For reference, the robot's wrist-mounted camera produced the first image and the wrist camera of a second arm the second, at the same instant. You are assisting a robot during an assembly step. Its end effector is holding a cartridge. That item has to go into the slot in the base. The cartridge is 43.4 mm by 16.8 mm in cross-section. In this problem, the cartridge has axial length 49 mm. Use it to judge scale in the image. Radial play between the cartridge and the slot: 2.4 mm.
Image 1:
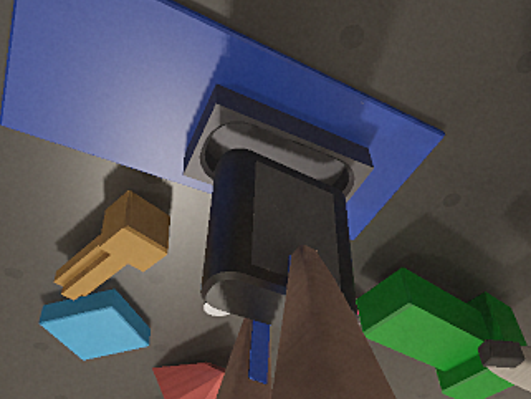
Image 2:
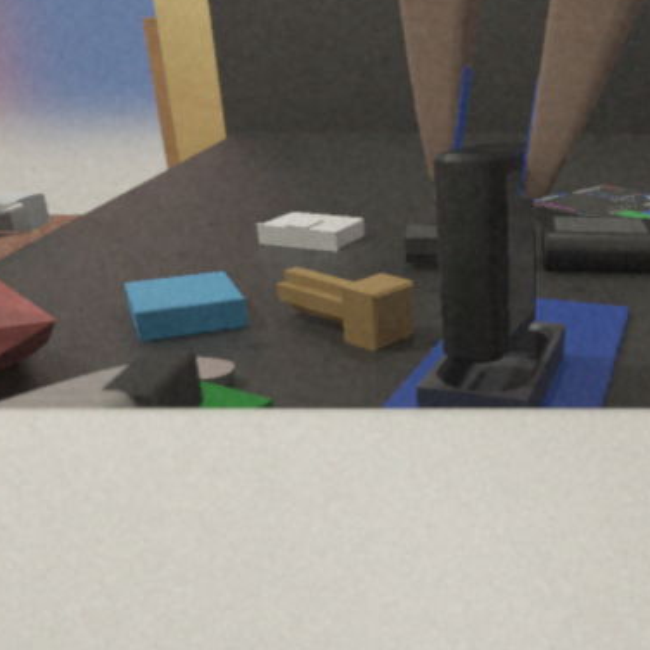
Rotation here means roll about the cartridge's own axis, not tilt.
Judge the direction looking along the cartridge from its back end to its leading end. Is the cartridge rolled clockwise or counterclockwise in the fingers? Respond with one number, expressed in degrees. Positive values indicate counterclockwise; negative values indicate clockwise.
2.3
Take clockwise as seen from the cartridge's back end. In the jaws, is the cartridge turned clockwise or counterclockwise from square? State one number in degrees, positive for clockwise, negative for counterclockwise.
-2.3
